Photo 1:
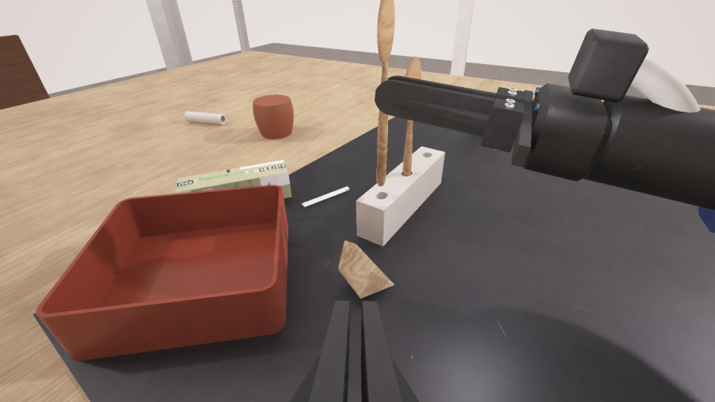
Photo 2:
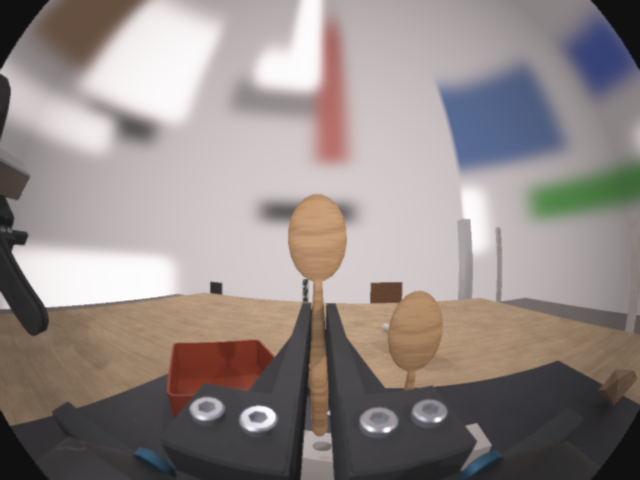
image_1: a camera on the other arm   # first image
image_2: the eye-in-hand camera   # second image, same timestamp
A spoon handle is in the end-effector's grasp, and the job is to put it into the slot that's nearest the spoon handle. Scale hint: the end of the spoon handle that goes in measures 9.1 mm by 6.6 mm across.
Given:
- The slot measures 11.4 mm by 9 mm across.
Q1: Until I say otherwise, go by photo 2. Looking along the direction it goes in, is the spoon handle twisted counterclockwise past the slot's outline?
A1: Yes.

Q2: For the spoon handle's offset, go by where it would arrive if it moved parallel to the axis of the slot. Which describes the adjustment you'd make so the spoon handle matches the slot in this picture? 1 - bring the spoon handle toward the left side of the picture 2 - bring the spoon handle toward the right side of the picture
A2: 2
